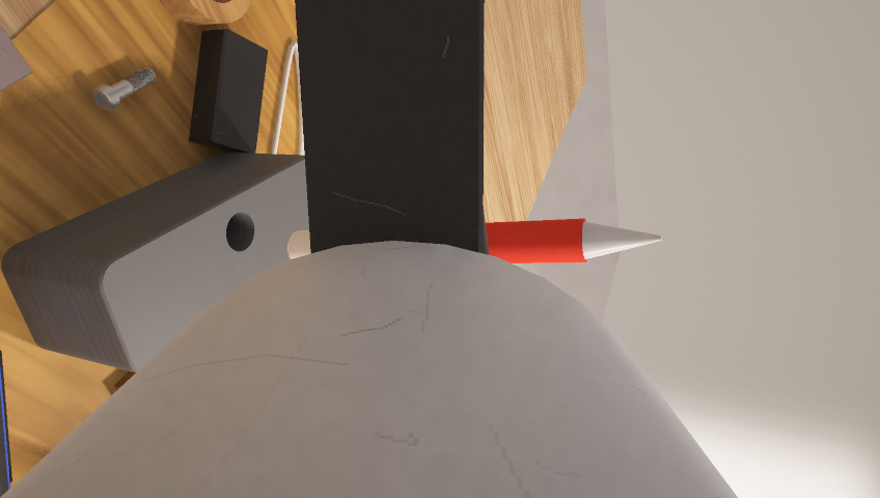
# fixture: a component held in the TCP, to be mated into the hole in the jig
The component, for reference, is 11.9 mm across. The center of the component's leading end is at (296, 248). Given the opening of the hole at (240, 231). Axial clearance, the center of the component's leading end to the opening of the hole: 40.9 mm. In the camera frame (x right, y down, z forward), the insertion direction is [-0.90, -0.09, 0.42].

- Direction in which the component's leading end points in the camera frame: [-0.93, 0.03, 0.37]
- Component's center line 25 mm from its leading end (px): (364, 246)
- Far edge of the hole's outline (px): (254, 233)
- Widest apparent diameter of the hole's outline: 39 px
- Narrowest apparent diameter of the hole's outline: 28 px
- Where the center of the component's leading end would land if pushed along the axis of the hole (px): (203, 238)
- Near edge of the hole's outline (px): (226, 230)

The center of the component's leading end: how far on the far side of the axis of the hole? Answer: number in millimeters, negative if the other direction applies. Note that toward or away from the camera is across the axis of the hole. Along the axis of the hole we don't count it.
-17.8

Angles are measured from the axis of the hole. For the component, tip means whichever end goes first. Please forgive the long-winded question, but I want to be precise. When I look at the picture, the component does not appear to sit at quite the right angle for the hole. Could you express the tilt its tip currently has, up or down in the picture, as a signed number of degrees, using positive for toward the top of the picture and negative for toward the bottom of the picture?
-7°

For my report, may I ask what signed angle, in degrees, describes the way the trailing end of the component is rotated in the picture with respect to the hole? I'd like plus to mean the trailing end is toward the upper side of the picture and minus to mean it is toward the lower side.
+7°

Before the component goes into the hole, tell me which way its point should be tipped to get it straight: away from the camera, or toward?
Away
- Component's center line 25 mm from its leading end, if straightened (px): (361, 256)
